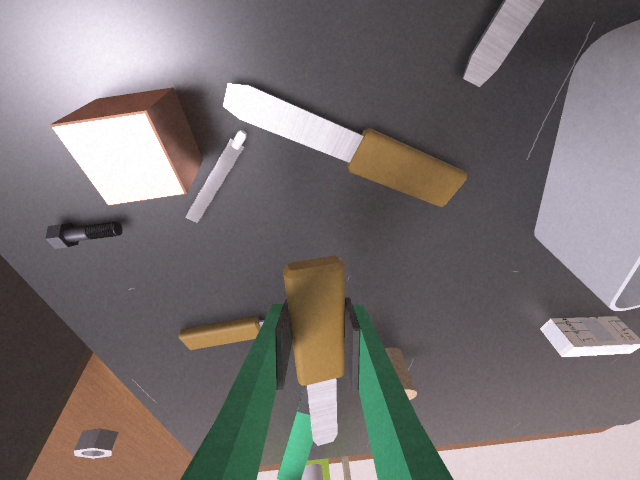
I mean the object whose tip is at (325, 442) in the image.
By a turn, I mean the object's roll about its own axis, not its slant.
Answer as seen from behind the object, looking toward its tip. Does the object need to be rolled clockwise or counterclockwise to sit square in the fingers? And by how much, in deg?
13° clockwise
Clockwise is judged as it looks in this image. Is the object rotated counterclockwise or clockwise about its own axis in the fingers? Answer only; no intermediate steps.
counterclockwise
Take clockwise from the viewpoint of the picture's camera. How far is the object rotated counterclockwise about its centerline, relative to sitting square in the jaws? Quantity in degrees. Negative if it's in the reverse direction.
13
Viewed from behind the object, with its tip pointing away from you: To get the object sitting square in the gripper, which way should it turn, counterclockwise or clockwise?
clockwise
